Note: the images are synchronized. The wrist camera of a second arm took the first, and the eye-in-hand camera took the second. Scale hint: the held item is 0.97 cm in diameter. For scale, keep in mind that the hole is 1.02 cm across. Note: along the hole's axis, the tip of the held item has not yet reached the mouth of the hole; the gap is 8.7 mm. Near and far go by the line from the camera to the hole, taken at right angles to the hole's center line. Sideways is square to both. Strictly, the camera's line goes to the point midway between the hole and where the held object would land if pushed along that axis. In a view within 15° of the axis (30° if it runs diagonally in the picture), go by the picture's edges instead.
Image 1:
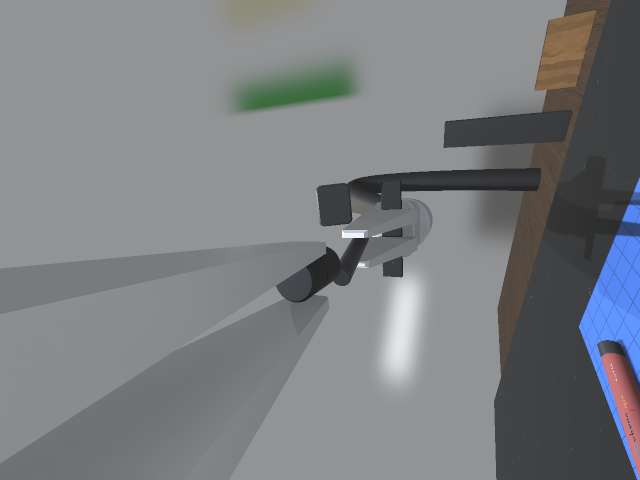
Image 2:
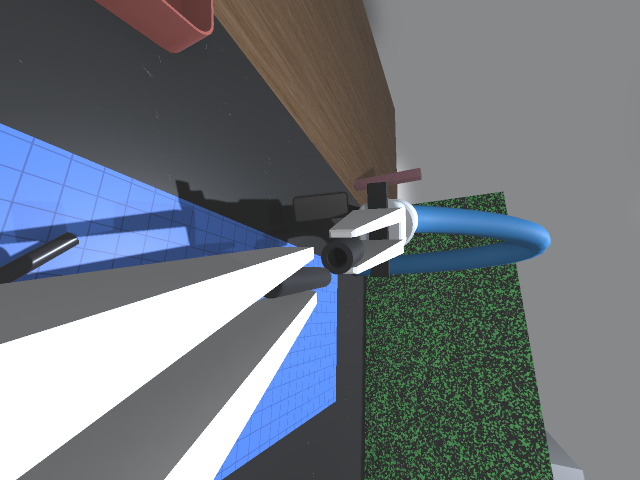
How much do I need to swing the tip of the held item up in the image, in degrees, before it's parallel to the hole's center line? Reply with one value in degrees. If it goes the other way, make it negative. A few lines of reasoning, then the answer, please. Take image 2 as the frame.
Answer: Tip at (322, 277)
30 mm back along its center line: (299, 279)
If it were straight, that would be at (294, 297)
The difference has a component of 17.7 px up in the image
At about 2.47 px/mm, that's 17.7 / 2.47 = 7.2 mm
Its back end leans asin(7.2 / 30) = 14° that way, so its tip points down in the image
Answer: 14
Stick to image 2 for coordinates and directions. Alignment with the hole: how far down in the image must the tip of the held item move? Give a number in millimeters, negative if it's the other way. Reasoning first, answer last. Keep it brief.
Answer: Tip at (322, 277), hole at (336, 258)
Gap along the axis ≈ 8.7 mm
Pushed straight in, it lands at (328, 272)
Its miss has a component of 15.5 px down in the image
Scale that way ≈ 1.89 px/mm
Offset = 15.5 / 1.89 = 8.2 mm
Answer: -8.2
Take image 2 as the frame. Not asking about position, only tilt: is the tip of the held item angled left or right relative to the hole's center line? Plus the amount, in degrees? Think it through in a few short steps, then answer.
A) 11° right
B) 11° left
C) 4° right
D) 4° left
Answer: Tip at (322, 277)
30 mm back along its center line: (299, 279)
If it were straight, that would be at (294, 297)
The difference has a component of 4.6 px right
At about 2.32 px/mm, that's 4.6 / 2.32 = 2.0 mm
Its back end leans asin(2.0 / 30) = 4° that way, so its tip points left
Answer: D
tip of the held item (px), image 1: (340, 277)
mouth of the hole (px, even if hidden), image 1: (322, 264)
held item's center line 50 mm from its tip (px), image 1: (360, 240)
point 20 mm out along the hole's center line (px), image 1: (338, 256)
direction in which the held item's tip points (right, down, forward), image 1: [-0.31, 0.35, -0.88]
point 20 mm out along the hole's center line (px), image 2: (322, 266)
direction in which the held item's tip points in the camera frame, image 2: [0.29, 0.11, 0.95]
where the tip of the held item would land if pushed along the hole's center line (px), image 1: (333, 282)
